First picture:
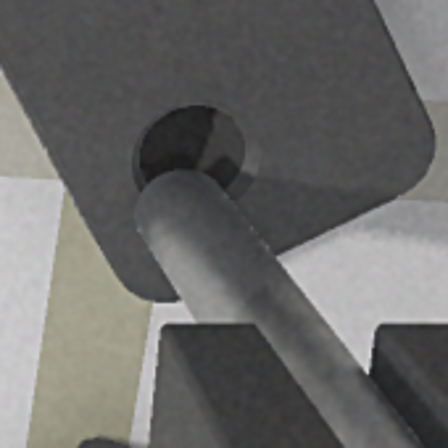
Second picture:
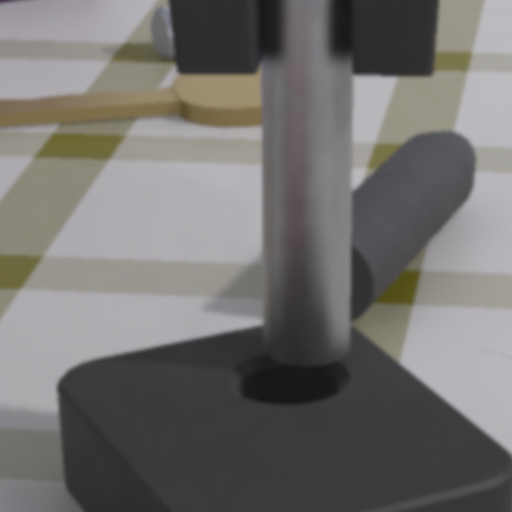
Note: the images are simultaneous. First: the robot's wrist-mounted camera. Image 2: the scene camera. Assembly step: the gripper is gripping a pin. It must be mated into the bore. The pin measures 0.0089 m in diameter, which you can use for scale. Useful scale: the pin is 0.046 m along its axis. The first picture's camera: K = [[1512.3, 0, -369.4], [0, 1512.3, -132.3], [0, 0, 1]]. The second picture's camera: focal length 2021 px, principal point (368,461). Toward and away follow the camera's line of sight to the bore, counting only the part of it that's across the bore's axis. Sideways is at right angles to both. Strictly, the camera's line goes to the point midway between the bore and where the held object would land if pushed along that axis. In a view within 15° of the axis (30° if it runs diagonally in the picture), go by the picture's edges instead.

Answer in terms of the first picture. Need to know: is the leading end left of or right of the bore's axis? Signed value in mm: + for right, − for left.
-4.2

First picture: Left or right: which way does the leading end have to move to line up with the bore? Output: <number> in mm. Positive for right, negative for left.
4.2

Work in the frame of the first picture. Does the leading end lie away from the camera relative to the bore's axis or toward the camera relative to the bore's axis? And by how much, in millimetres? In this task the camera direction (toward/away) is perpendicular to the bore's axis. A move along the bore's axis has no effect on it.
Away, 3.0 mm

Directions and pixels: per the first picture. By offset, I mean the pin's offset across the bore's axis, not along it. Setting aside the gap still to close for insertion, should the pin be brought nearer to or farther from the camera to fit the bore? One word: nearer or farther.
nearer

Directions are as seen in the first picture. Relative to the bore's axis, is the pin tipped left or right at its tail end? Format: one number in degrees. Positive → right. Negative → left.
-1
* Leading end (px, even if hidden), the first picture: (178,207)
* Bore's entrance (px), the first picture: (196,159)
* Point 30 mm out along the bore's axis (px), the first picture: (334,329)
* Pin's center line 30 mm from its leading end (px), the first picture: (302,383)
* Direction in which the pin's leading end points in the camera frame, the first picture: [0.02, -0.25, 0.97]
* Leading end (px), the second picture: (306,355)
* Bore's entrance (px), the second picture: (288,377)
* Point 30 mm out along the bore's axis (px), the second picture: (281,88)
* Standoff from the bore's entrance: 0.2 mm
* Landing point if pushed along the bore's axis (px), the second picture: (306,357)
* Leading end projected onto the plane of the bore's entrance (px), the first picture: (177,206)

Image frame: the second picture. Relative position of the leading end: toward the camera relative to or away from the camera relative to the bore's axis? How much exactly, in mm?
Away, 4.9 mm

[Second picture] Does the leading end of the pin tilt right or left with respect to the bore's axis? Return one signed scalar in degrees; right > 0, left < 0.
-1
